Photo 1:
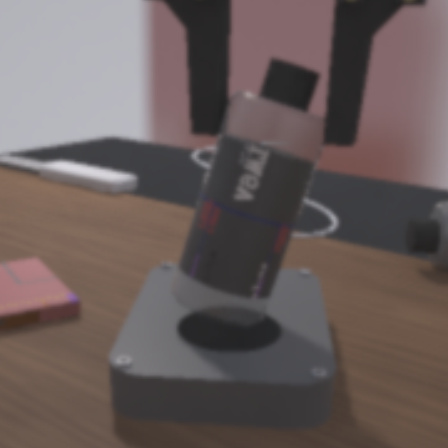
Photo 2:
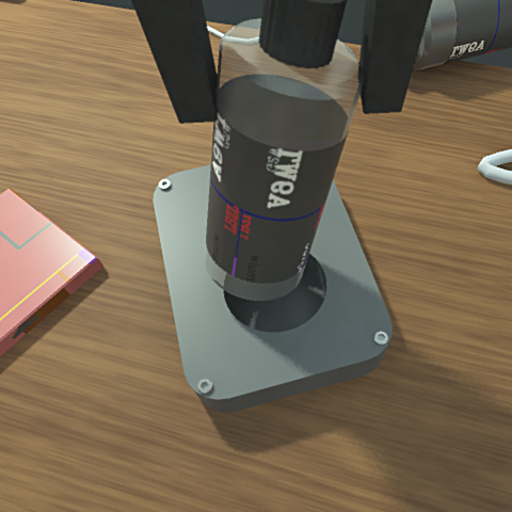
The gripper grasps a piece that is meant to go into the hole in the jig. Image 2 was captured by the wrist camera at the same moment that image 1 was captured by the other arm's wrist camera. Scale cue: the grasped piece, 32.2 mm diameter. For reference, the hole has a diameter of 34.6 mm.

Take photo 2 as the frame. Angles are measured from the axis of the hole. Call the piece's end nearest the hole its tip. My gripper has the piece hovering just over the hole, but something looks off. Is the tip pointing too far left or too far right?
Too far left.

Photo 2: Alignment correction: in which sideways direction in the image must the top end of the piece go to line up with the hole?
Left

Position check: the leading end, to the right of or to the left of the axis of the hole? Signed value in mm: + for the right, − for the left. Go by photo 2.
-5.8

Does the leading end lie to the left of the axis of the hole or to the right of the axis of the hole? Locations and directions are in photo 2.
Left

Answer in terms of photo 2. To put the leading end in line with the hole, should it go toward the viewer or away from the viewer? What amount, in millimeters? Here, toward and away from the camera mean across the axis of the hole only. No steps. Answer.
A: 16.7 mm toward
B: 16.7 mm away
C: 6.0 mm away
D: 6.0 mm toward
D

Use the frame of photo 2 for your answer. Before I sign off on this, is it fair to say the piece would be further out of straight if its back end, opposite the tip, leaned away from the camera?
Yes
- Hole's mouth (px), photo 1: (229, 327)
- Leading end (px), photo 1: (215, 307)
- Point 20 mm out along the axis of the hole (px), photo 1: (231, 270)
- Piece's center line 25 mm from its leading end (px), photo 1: (238, 237)
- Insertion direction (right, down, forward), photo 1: [-0.03, 0.93, 0.35]
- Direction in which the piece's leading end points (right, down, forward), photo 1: [-0.31, 0.92, 0.25]
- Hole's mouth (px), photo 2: (274, 285)
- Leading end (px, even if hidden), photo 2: (253, 266)
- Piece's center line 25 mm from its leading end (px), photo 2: (265, 207)
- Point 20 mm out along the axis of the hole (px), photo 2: (270, 251)
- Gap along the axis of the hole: 4.3 mm
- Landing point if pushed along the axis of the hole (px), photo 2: (255, 273)
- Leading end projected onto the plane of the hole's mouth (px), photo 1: (215, 318)

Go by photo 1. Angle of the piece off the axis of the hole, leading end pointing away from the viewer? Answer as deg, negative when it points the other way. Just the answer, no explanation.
-6
